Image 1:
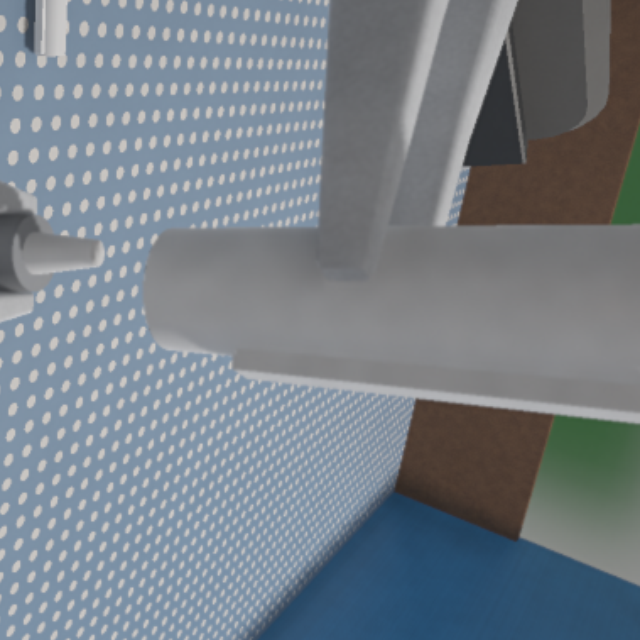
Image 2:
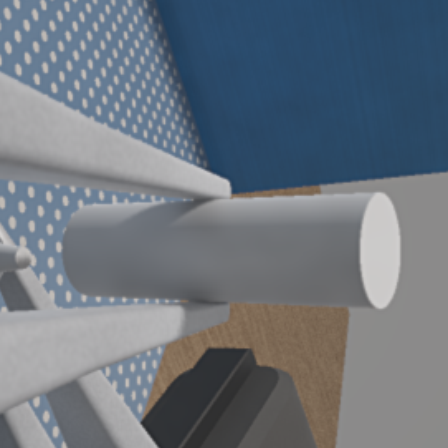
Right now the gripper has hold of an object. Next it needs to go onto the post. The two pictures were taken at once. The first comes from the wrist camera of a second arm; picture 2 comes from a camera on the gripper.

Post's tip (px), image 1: [97, 253]
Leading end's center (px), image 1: [170, 288]
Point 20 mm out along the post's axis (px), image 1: [235, 253]
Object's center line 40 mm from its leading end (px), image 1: [537, 305]
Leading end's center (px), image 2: [91, 250]
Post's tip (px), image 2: [23, 258]
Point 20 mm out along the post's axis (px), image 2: [110, 258]
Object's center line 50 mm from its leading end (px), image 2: [367, 250]
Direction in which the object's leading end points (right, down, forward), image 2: [-0.84, 0.00, 0.54]
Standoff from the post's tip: 11.9 mm
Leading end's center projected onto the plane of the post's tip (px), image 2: [42, 250]
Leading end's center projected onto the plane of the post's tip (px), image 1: [92, 286]
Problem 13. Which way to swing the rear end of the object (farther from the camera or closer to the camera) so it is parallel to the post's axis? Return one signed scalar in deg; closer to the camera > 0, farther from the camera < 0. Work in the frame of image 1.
-0.5
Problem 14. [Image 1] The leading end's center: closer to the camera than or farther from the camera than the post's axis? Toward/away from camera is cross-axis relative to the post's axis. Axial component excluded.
Closer
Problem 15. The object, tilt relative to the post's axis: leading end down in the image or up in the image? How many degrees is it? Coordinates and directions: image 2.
Up, 0.1°
